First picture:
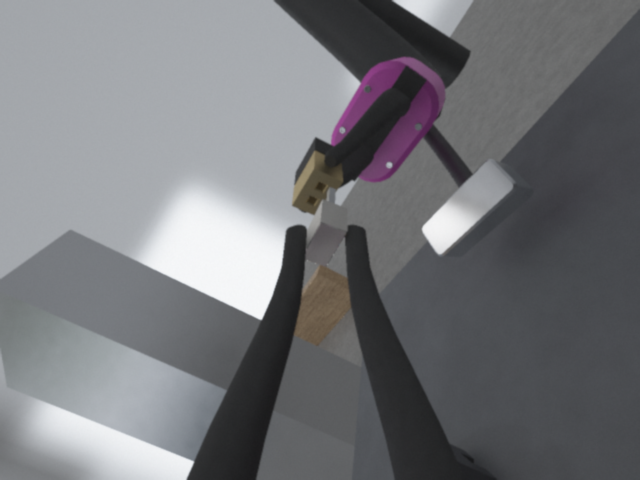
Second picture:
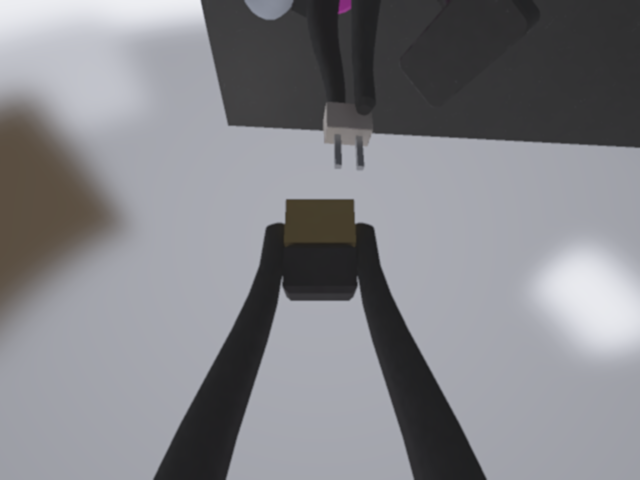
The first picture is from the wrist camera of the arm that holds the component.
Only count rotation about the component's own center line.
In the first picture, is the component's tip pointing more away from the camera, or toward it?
Away

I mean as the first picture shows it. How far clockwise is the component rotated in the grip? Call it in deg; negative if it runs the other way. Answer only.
23

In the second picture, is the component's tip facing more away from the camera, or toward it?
Toward
